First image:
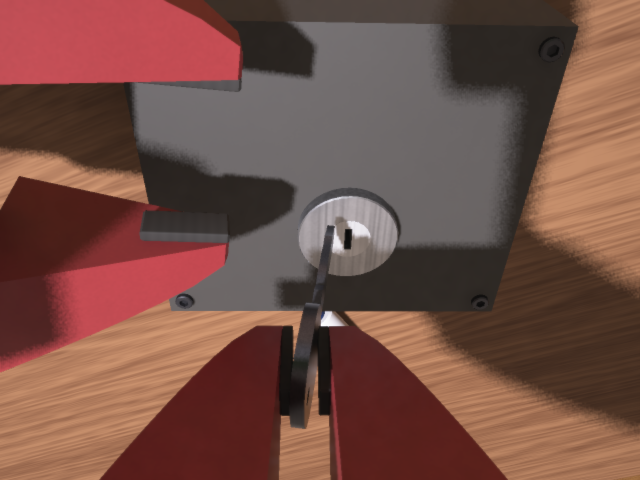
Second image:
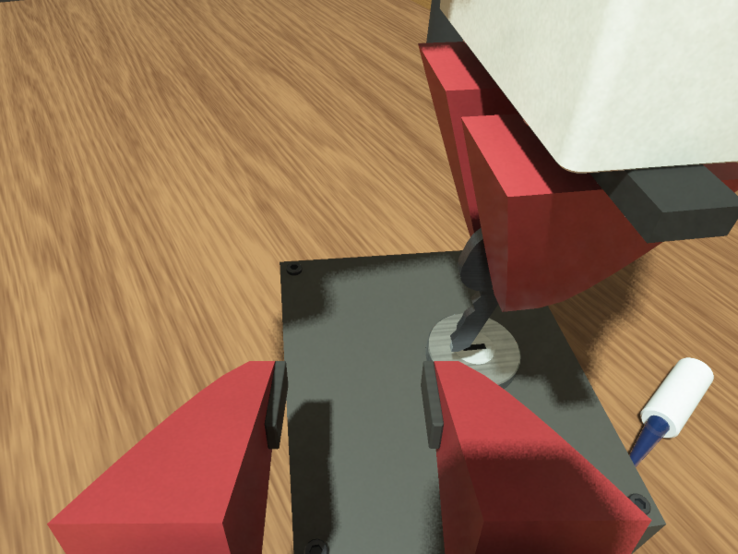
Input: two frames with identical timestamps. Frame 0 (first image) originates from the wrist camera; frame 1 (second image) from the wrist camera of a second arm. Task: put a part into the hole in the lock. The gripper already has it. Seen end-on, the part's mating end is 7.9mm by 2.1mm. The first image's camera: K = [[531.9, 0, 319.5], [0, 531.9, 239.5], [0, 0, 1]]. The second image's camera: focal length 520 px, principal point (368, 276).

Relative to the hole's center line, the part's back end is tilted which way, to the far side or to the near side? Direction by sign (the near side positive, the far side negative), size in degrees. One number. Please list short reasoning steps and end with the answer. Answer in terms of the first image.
If it were straight, the part would be seen about 37° from end-on
It's seen about 43° from end-on
Its back end leans 43 - 37 = 6° to the far side, so its tip points to the near side
Answer: -6

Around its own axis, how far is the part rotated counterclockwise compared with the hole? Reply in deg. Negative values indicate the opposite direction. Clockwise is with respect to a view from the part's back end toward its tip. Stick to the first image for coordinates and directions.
0

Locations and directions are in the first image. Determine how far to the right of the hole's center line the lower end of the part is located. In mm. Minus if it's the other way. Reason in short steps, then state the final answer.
Tip at (331, 228), hole at (348, 239)
Gap along the axis ≈ 8.0 mm
Pushed straight in, it lands at (330, 212)
Its miss has a component of 15.8 px left
Scale that way ≈ 3.31 px/mm
Offset = 15.8 / 3.31 = 4.8 mm
Answer: -4.8

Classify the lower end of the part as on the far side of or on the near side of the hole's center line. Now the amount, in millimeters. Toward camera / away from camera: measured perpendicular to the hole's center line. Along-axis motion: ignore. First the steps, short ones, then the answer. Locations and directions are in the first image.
The first image: tip at (331, 228), hole at (348, 239)
The second image: tip at (454, 348), hole at (474, 347)
Let g be the gap along the axis, d the offset away from the first image's camera, and s the offset to the right in the first image
s ≈ -4.8 mm
In the first image it looks -3.5 mm out along the axis: 0.61 g + 0.79 d + 0.02 s = -3.5
In the second image it looks -5.7 mm across the axis (right is positive): 0.81 d - 0.59 s = -5.7
Solving: g = 8.1 mm, d = -10.5 mm
Answer: near side, 10.5 mm
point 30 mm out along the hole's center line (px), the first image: (354, 308)
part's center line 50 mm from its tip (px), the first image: (303, 383)
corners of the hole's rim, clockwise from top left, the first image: (344, 228), (352, 228), (351, 249), (343, 249)
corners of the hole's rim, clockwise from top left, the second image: (461, 345), (484, 343), (486, 348), (463, 351)
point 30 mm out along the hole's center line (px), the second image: (493, 283)
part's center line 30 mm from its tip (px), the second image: (489, 292)
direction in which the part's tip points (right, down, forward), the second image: [-0.19, 0.61, 0.77]
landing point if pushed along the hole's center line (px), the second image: (449, 364)
